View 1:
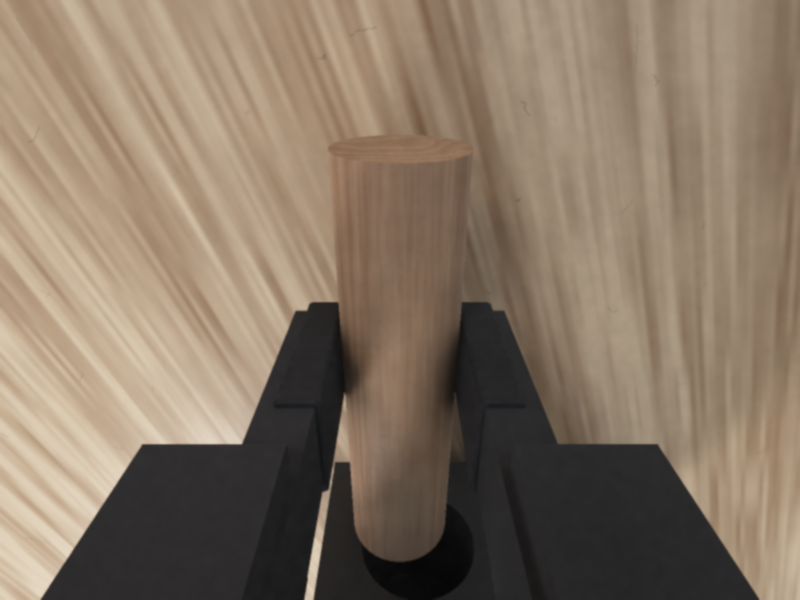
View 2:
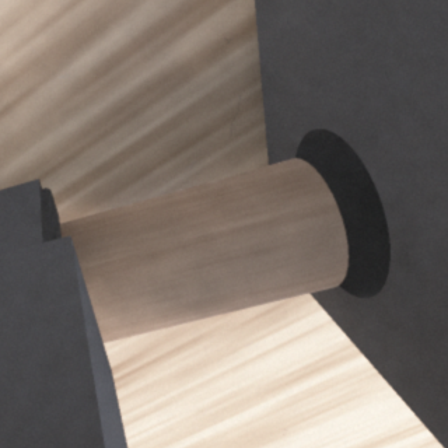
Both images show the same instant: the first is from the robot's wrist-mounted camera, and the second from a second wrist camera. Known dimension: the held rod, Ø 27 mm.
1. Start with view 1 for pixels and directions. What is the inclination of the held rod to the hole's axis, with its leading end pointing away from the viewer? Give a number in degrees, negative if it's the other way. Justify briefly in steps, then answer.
If it were straight, the held rod would be seen about 36° from end-on
It's seen about 36° from end-on
Its tail end leans 36 - 36 = 0°
So: 0
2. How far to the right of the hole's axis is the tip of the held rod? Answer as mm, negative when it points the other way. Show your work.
Leading end at (399, 517), hole at (417, 542)
Gap along the axis ≈ 1.4 mm
Pushed straight in, it lands at (399, 520)
Its miss has a component of 18.5 px to the left
Scale that way ≈ 3.39 px/mm
Offset = 18.5 / 3.39 = 5.5 mm
So: -5.5
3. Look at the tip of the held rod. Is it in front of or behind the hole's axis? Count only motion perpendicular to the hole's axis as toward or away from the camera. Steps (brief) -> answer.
View 1: leading end at (399, 517), hole at (417, 542)
View 2: leading end at (309, 222), hole at (335, 213)
Let g be the gap along the axis, d the offset away from view 1's camera, and s the offset to the right in view 1
s ≈ -5.4 mm
In view 1 it looks 6.3 mm out along the axis: 0.56 g + 0.83 d + 0.03 s = 6.3
In view 2 it looks 4.7 mm out along the axis: 0.92 g + 0.32 d - 0.22 s = 4.7
Solving: g = 1.4 mm, d = 6.8 mm
So: behind
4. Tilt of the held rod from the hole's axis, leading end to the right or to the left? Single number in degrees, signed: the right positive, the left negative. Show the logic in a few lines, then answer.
Leading end at (399, 517)
50 mm back along its center line: (399, 387)
If it were straight, that would be at (399, 385)
The difference has a component of 0.4 px to the right
At about 4.03 px/mm, that's 0.4 / 4.03 = 0.1 mm
Its tail end leans asin(0.1 / 50) = 0° that way
So: 0
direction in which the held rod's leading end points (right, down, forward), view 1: [0.00, 0.87, 0.49]
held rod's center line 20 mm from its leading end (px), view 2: (211, 248)
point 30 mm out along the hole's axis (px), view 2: (174, 254)
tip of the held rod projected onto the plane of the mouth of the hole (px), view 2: (316, 221)
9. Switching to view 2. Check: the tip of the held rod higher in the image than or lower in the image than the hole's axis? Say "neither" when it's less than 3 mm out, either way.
neither
